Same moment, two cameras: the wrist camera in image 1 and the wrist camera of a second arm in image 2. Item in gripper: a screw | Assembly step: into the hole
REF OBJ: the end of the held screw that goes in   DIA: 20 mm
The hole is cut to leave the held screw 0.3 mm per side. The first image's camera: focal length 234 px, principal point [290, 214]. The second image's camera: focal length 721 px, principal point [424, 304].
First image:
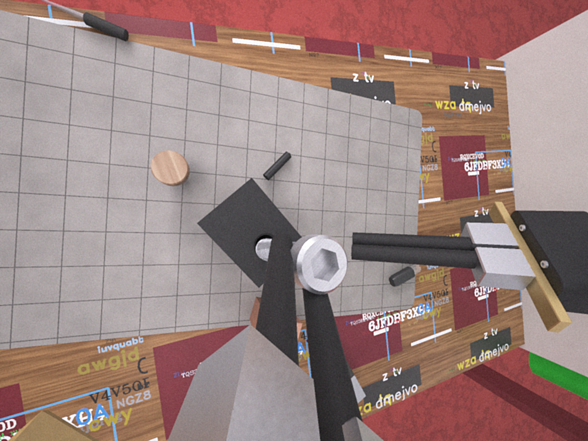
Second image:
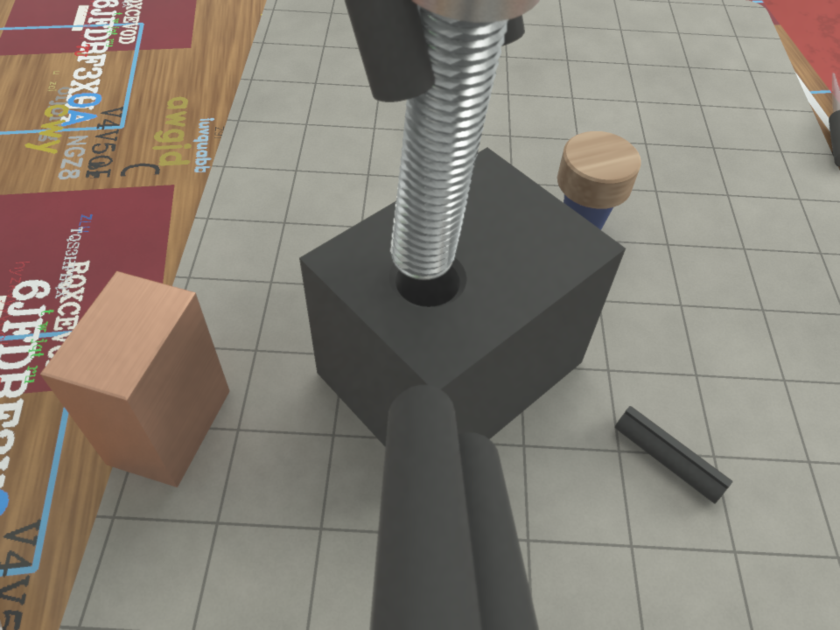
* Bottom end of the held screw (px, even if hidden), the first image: [265, 248]
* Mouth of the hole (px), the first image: [266, 245]
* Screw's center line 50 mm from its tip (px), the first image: [284, 254]
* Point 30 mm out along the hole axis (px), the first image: [273, 250]
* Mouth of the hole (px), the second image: [428, 277]
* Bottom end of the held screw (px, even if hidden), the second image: [422, 255]
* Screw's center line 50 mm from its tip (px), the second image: [441, 136]
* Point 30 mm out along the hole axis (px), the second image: [432, 209]
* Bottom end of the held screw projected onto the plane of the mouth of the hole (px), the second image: [421, 271]
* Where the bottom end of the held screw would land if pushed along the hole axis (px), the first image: [263, 247]

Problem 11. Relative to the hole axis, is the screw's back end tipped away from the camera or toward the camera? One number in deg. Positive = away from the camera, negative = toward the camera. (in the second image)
-4.3

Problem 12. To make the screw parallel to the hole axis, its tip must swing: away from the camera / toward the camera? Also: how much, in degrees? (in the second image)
Toward, 4.3°

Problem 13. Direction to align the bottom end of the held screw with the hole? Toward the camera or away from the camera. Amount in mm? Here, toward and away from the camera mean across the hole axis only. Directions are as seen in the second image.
Toward, 2.1 mm

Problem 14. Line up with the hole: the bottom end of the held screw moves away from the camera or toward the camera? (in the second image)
Toward

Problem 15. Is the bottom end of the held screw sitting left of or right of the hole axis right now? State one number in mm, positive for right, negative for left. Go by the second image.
-2.2

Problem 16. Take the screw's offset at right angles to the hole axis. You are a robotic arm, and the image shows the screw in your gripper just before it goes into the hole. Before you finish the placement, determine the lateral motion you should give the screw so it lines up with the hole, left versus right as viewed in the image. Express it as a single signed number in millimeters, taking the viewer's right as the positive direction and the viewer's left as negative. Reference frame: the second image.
+2.2 mm

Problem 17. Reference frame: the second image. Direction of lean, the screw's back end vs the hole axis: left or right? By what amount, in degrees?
Right, 4.0°

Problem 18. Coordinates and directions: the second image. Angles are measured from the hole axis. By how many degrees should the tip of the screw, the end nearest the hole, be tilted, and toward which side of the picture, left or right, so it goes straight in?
4.0° to the right

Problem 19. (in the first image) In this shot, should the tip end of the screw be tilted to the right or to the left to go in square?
It should be tilted to the right.

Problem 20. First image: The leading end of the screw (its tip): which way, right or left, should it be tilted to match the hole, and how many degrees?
Right, 4.5°
